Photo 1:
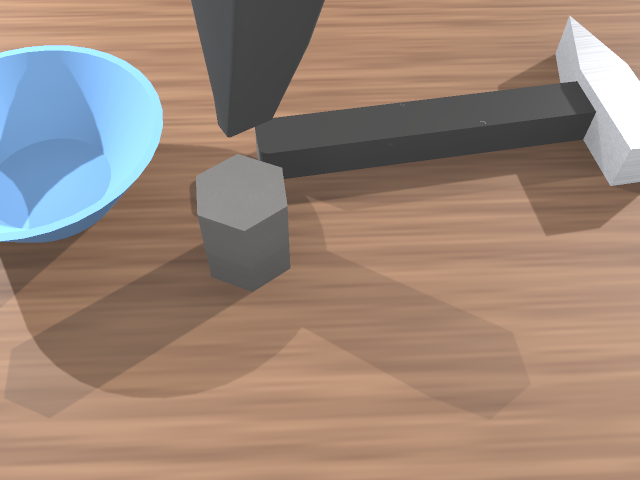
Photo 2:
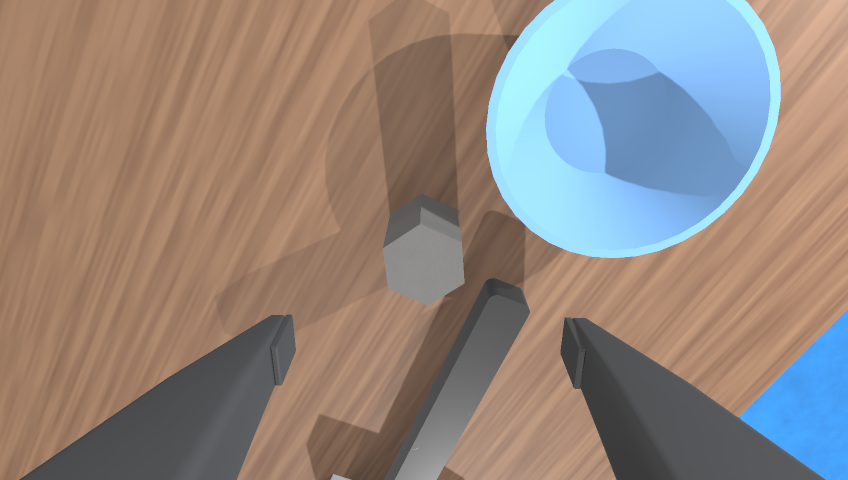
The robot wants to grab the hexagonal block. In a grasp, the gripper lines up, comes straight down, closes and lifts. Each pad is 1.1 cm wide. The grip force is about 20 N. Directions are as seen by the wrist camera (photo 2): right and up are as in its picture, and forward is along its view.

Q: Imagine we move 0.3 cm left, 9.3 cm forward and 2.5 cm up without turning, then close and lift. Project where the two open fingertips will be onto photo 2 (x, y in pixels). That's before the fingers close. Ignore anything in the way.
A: [340, 238] and [500, 239]

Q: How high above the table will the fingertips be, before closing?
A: 1.1 cm

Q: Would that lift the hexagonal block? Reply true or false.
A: true

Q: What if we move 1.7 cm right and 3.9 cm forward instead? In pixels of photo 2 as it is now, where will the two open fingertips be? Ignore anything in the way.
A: [373, 312] and [582, 314]

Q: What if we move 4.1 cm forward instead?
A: [323, 311] and [530, 313]

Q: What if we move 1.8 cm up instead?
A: [294, 266] and [562, 268]

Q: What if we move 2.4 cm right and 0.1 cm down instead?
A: [383, 337] and [650, 339]
